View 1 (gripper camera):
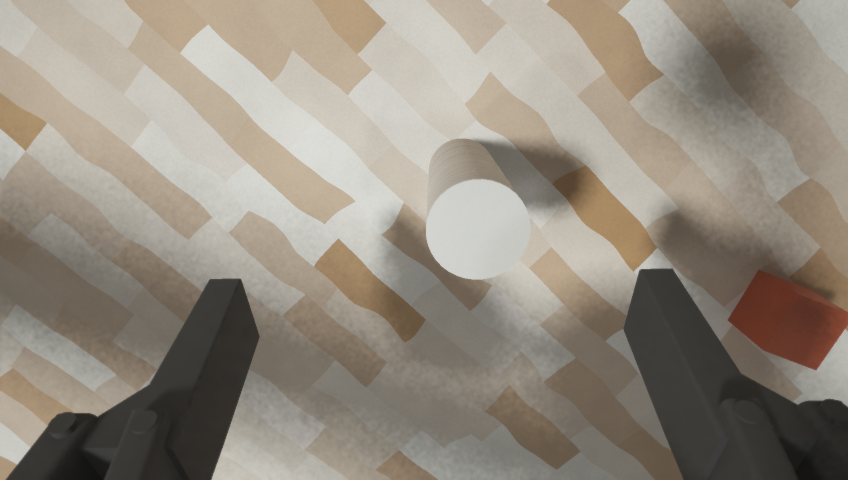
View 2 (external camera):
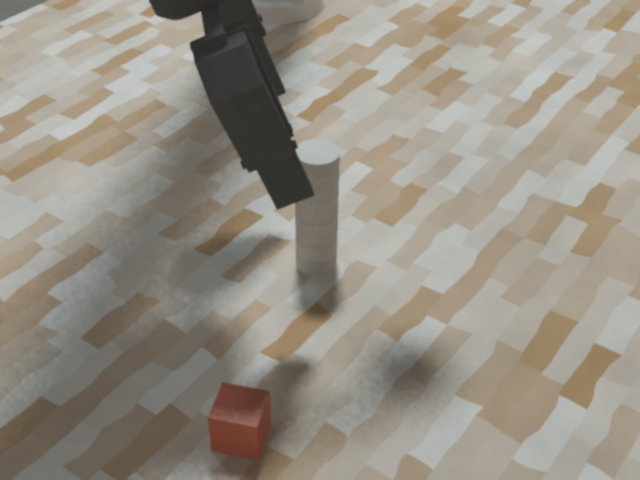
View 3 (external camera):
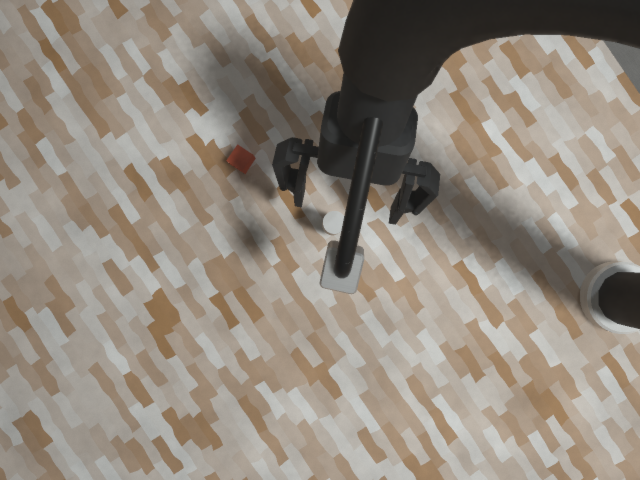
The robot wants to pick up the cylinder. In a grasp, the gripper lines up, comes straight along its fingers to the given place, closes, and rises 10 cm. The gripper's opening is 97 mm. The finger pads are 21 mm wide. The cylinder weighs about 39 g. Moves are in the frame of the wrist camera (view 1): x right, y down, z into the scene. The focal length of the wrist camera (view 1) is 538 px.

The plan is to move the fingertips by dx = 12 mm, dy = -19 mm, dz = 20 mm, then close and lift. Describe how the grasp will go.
It's held firmly, and lifts cleanly.

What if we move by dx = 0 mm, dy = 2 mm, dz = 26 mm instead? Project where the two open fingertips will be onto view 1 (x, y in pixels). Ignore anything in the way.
(278, 303) and (597, 296)

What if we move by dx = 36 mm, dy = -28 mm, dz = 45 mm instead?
(399, 211) and (688, 203)

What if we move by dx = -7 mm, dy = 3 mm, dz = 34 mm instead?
(262, 305) and (567, 298)

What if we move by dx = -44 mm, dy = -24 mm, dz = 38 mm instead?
(155, 221) and (451, 213)

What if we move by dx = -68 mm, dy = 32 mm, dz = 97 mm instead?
(166, 353) and (387, 348)

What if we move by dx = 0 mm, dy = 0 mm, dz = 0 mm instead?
(251, 309) and (630, 300)
